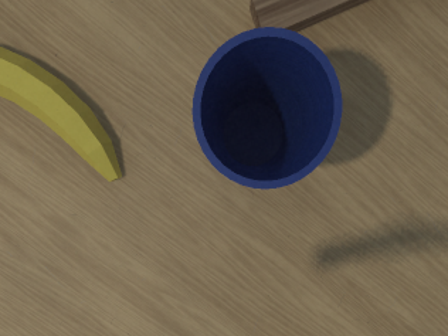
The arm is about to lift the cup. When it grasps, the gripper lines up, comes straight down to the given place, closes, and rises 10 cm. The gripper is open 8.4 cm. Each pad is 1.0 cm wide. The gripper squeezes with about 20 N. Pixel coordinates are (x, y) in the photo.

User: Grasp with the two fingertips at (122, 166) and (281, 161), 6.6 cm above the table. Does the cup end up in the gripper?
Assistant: No.
